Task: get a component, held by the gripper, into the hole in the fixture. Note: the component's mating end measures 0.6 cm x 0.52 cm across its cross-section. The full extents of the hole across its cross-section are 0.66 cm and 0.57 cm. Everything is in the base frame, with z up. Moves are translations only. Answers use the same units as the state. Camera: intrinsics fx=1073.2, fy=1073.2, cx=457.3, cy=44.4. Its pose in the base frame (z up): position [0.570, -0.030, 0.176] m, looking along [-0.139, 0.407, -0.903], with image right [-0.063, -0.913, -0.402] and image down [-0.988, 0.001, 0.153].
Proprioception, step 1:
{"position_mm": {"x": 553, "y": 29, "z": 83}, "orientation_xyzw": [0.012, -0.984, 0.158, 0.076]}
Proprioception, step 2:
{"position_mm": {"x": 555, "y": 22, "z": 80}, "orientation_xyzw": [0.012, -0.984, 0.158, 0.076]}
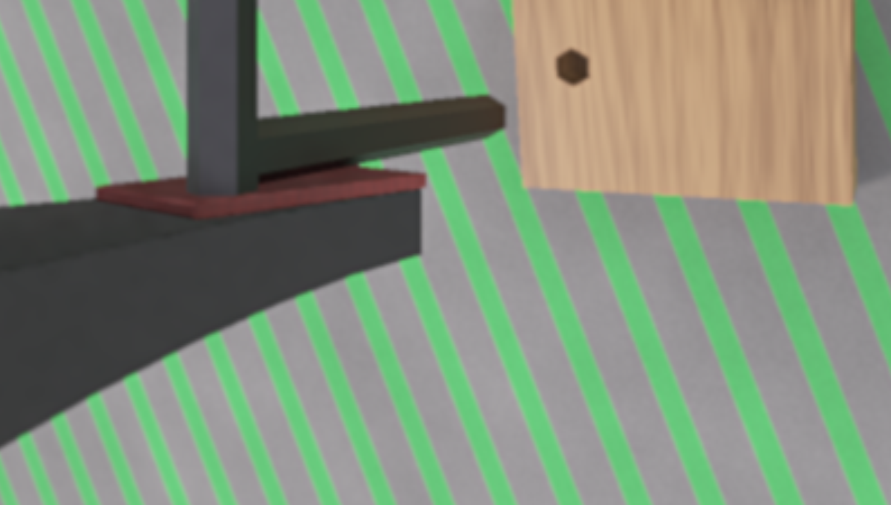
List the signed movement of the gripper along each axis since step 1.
{"x": 2, "y": -7, "z": -3}

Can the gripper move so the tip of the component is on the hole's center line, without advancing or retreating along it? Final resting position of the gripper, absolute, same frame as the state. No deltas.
{"x": 555, "y": 22, "z": 80}

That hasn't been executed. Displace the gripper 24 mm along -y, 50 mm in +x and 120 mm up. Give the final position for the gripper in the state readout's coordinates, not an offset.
{"x": 605, "y": -2, "z": 200}
